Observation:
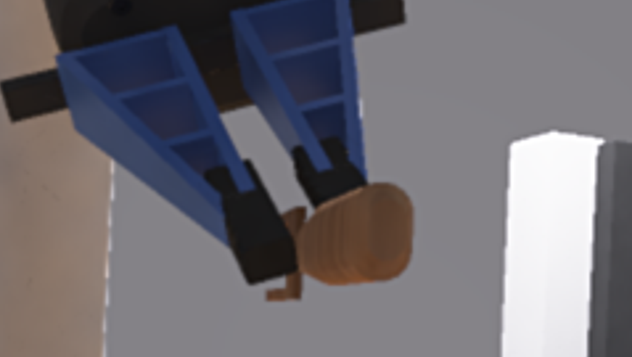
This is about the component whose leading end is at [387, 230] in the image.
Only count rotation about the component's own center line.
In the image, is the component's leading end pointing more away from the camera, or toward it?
toward
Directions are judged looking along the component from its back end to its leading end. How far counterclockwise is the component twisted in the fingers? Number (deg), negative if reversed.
19
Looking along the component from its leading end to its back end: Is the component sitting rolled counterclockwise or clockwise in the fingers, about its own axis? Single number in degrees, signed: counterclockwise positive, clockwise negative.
-19
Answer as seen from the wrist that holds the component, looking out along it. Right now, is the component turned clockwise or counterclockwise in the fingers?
counterclockwise
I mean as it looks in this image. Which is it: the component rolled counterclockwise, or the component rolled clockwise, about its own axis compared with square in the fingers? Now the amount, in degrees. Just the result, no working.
19° clockwise
